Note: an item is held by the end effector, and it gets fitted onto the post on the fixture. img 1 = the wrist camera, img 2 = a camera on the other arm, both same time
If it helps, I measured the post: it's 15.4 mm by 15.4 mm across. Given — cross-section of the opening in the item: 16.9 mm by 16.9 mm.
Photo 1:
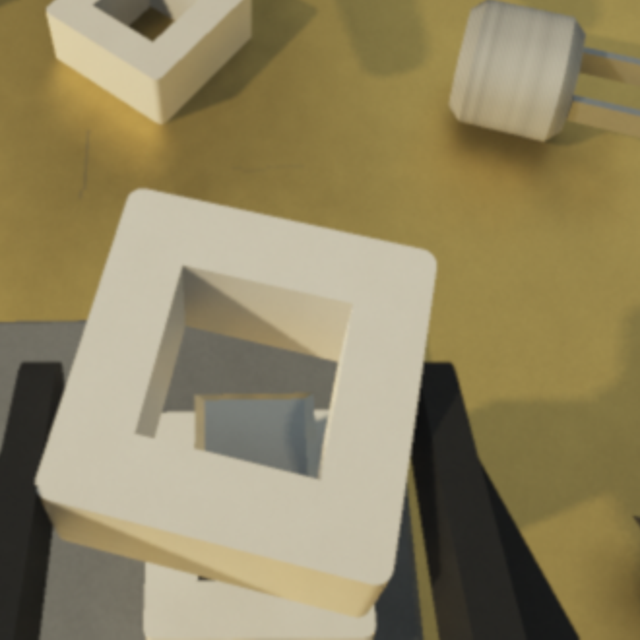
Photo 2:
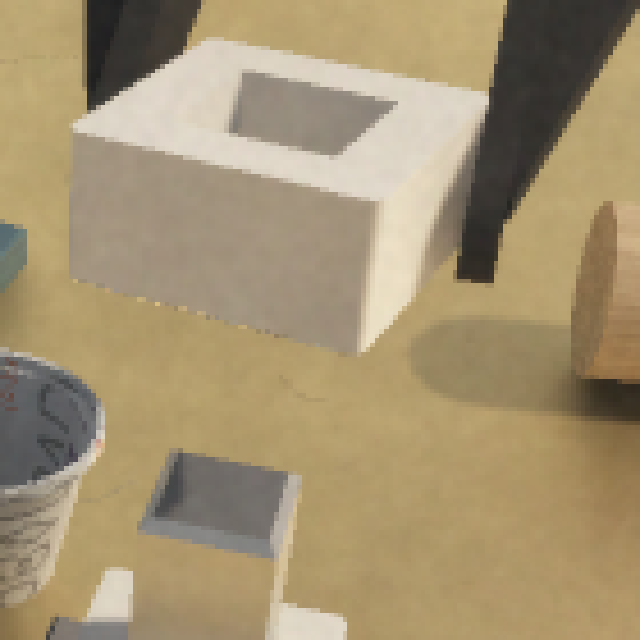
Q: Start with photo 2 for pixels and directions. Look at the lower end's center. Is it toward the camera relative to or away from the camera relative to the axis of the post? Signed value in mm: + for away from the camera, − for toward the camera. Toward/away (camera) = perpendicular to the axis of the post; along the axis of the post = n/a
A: 6

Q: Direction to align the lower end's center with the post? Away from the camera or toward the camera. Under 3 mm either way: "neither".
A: Toward

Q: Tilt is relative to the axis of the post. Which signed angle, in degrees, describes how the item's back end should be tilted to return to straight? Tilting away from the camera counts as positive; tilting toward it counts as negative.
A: -4°

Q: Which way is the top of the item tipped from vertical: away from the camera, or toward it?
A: away

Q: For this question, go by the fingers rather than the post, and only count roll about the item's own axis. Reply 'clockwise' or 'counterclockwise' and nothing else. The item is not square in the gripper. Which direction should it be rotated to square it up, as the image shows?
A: counterclockwise

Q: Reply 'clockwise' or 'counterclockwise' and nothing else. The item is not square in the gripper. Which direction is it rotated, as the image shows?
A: clockwise

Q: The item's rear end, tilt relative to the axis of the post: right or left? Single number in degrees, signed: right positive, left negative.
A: -2

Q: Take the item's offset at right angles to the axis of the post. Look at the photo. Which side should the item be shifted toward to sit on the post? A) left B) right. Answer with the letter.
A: A

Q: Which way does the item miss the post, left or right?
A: right

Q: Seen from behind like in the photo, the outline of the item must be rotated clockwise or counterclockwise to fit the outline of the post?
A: counterclockwise

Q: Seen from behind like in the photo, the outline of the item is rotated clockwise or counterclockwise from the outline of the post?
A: clockwise
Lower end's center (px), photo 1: [243, 419]
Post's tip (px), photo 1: [255, 448]
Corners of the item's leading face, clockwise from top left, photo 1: [139, 251], [416, 314], [369, 622], [50, 537]
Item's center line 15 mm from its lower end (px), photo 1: [247, 367]
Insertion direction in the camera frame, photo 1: [0.04, 0.63, 0.77]
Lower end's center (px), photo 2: [271, 257]
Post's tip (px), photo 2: [222, 494]
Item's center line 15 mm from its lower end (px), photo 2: [286, 113]
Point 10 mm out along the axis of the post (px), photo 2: [232, 418]
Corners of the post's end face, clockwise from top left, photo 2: [179, 450], [289, 472], [269, 540], [152, 516]
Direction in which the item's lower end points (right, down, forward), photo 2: [-0.03, 0.80, 0.60]
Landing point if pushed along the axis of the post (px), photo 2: [244, 462]
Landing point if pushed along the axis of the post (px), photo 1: [247, 502]
